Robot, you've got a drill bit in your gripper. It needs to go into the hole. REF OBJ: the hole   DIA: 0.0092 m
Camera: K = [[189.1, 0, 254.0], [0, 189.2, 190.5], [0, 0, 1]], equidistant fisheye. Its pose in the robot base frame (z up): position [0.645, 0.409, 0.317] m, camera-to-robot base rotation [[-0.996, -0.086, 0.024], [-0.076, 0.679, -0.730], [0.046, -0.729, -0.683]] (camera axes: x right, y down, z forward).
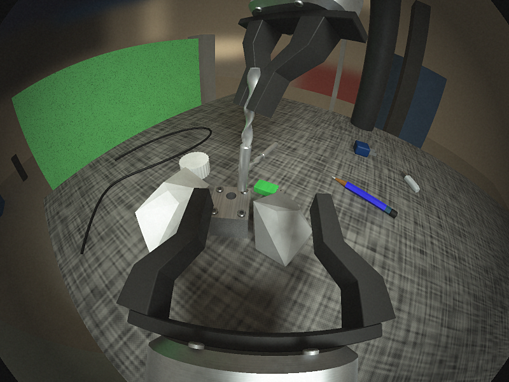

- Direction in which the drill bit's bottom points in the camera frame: [-0.12, 0.70, 0.71]
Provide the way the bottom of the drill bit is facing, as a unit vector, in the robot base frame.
[0.07, -0.04, -1.00]
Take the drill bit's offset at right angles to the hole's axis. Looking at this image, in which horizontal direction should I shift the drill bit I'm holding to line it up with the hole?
To the left.
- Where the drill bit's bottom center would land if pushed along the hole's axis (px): [241, 195]
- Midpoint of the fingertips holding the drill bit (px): [251, 110]
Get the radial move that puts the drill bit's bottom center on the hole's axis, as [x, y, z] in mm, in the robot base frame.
[9.2, 1.4, 0.0]
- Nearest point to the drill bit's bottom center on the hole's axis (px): [230, 189]
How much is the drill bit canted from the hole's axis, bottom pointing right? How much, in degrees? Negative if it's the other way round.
-4
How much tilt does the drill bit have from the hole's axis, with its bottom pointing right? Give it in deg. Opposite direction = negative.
-4
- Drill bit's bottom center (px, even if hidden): [241, 188]
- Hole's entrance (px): [231, 195]
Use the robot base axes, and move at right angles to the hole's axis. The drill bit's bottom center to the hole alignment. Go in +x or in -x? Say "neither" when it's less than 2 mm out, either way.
+x
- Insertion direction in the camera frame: [-0.05, 0.73, 0.68]
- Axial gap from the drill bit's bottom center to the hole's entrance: 8 mm
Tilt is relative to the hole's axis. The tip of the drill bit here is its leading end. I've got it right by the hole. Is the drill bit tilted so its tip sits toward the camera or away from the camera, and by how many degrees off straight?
Tip away from the camera, 3°
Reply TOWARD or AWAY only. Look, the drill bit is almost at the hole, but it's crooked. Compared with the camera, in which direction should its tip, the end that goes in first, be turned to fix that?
TOWARD
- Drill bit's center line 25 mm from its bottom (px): [243, 165]
